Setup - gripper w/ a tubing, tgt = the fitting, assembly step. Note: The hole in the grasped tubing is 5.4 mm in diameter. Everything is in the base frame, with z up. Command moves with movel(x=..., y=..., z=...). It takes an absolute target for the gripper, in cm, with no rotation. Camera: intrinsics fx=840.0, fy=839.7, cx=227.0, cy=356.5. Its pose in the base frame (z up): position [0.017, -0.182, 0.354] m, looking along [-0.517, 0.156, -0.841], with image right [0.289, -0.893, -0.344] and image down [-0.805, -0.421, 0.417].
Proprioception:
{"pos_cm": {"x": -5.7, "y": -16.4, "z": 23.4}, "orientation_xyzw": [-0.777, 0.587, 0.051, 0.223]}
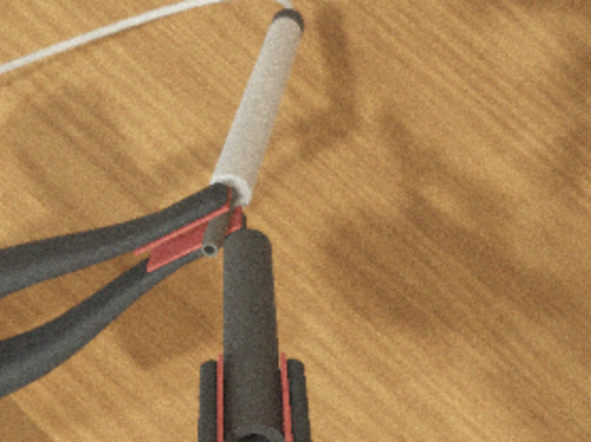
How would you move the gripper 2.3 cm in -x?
movel(x=-8.0, y=-16.4, z=23.4)
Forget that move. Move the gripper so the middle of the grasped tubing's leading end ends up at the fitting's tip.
movel(x=-6.7, y=-15.3, z=22.0)
